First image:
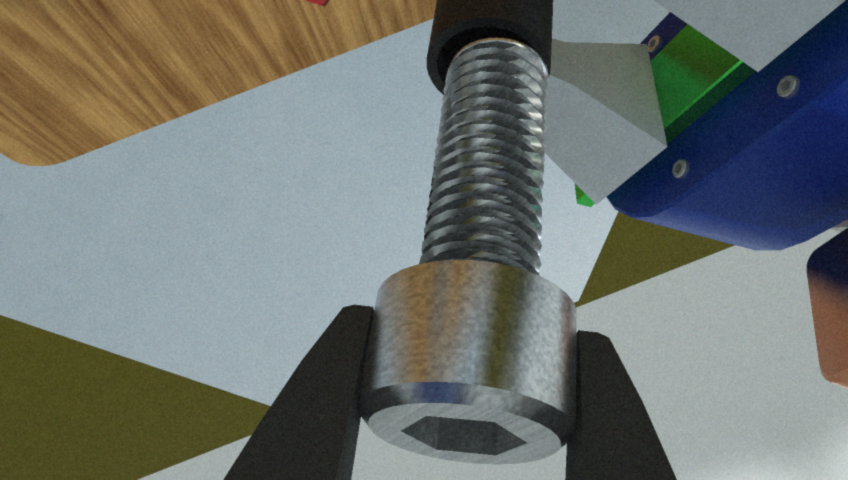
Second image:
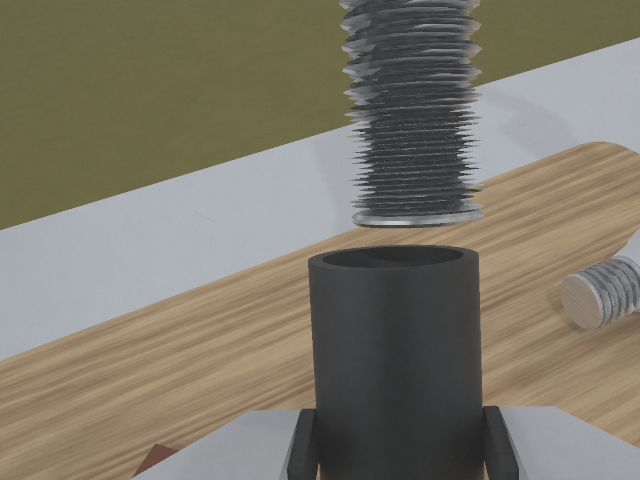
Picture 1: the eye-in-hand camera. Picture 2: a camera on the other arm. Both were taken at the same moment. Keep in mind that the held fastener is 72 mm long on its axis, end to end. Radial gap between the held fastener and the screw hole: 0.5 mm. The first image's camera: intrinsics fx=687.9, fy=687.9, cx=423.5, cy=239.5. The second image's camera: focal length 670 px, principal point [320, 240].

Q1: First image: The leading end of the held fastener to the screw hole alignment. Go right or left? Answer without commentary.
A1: left

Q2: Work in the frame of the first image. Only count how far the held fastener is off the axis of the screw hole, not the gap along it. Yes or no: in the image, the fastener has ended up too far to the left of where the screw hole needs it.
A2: No

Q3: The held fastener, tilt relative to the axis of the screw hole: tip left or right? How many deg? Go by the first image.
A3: 0 deg

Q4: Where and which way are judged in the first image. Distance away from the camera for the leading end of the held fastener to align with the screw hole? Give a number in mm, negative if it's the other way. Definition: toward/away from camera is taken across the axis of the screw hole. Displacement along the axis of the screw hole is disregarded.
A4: +3

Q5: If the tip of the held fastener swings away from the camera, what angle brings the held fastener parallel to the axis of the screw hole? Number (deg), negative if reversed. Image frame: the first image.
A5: 0

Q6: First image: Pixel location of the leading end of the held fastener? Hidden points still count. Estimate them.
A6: [497, 74]

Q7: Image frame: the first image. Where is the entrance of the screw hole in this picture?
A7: [487, 67]

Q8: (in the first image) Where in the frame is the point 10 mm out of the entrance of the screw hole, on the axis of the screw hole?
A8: [483, 103]

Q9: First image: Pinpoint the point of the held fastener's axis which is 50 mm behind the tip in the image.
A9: [476, 301]

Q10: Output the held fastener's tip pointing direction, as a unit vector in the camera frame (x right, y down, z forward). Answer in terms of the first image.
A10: [0.12, -0.84, 0.53]

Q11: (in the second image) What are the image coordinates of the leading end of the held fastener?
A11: [416, 221]

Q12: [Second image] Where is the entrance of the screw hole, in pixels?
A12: [392, 256]

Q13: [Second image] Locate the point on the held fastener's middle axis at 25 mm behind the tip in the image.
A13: [410, 47]

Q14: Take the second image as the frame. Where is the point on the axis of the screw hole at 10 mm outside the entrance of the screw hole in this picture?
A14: [389, 189]

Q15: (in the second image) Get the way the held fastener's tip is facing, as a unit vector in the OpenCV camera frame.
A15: [0.05, 0.99, 0.12]

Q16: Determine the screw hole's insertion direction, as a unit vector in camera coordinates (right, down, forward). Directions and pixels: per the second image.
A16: [0.05, 0.99, 0.12]

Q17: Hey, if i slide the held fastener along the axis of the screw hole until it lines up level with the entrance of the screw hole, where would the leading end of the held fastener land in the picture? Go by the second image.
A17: [418, 255]

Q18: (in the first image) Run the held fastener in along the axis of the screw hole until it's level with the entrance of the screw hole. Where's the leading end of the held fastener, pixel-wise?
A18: [499, 56]
